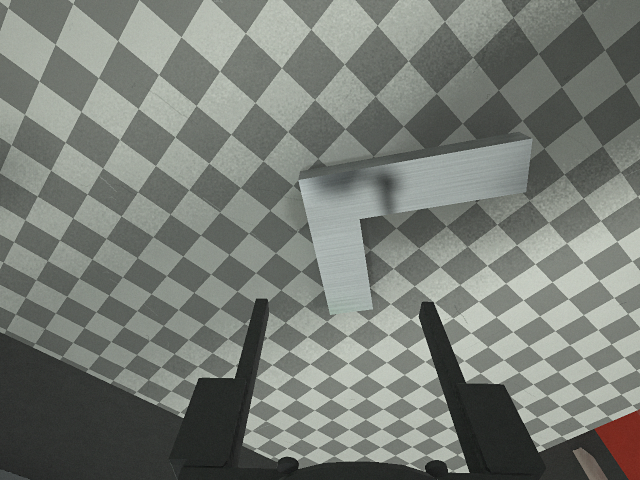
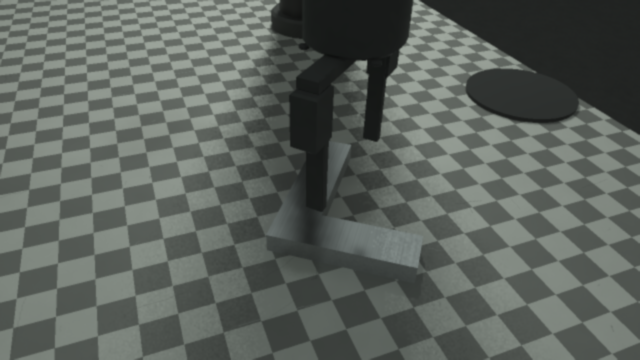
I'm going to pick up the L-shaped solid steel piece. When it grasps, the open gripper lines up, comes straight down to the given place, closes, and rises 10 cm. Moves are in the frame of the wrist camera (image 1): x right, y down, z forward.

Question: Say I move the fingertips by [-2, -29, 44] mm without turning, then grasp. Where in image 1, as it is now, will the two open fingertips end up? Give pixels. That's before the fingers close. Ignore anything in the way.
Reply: [276, 240] and [393, 242]

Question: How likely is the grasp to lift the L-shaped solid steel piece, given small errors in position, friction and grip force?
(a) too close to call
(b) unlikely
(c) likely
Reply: a
